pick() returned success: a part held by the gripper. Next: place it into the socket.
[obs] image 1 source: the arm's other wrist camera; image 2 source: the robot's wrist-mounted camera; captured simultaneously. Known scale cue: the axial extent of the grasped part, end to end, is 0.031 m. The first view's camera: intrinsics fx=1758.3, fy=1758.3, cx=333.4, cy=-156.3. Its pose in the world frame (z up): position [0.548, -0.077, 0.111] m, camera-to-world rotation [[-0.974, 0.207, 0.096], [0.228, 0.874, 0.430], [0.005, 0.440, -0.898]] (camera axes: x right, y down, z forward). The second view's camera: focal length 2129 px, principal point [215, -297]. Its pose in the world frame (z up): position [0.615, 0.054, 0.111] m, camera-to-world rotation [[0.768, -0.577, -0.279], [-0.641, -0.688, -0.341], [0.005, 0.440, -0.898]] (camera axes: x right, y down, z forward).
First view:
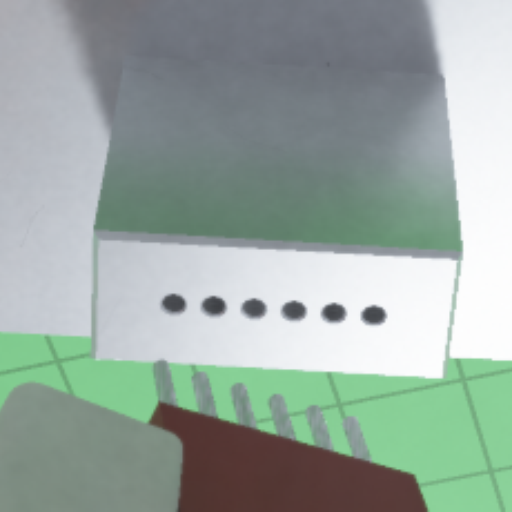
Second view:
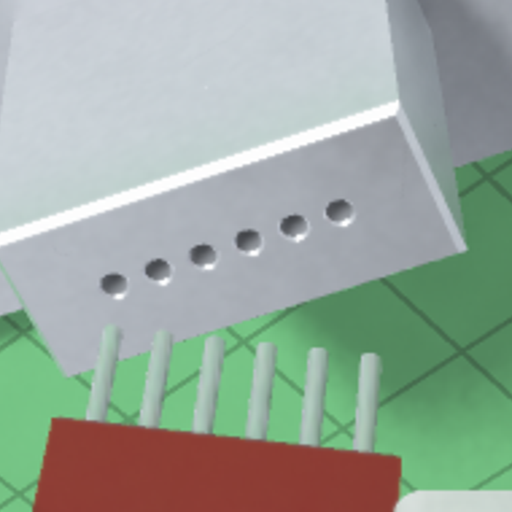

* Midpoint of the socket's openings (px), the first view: [273, 310]
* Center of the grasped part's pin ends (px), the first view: [257, 395]
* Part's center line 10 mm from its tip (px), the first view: [288, 507]
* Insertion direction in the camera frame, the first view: [0.00, -0.44, 0.90]
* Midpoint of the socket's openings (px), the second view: [226, 250]
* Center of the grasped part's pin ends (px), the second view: [241, 345]
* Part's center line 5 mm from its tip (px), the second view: [228, 434]
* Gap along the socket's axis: 7.4 mm
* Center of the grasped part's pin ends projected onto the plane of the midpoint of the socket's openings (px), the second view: [239, 243]
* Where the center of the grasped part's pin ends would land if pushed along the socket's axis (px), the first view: [261, 311]

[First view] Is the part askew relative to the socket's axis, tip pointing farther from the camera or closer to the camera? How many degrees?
Farther, 8°

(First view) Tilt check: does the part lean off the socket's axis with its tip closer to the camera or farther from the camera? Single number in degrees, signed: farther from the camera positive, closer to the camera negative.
8

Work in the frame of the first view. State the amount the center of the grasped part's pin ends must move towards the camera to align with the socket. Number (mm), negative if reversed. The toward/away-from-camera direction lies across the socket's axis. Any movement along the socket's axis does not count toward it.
0.1

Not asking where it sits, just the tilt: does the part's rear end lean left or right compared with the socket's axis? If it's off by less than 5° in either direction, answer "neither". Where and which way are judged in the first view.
Right

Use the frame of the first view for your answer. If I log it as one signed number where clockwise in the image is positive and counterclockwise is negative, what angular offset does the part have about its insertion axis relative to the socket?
23°

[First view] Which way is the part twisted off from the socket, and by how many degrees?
Clockwise, 23°

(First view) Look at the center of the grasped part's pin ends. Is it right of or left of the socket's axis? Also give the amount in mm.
Left, 0.8 mm

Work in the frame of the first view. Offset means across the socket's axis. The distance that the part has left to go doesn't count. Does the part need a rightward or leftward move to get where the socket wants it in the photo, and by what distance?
Rightward, 0.8 mm
